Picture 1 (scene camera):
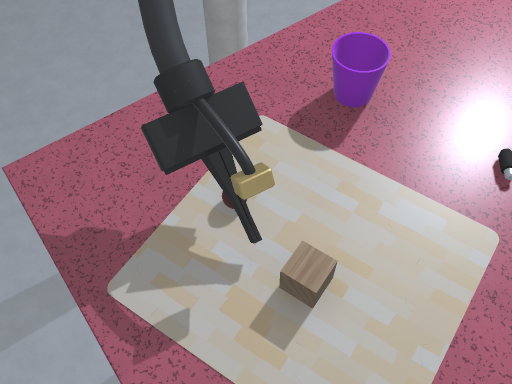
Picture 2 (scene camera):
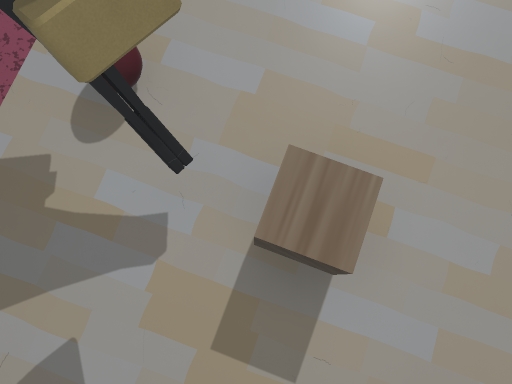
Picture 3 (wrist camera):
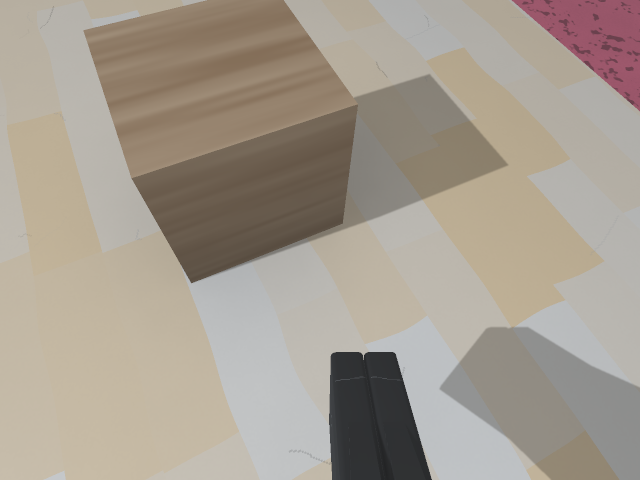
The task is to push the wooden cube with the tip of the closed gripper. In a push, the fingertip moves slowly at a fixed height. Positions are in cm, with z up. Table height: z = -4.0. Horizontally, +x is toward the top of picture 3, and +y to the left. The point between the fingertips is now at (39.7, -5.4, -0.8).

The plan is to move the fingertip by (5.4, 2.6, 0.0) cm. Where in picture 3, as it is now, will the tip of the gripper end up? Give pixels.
(247, 163)

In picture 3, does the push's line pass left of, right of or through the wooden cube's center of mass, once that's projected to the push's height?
Through it

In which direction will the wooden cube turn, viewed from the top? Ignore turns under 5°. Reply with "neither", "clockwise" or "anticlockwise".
neither

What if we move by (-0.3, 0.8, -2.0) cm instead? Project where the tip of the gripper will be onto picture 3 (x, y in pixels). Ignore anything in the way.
(319, 420)

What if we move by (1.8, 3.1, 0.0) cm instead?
(211, 298)

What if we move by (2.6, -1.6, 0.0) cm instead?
(426, 268)
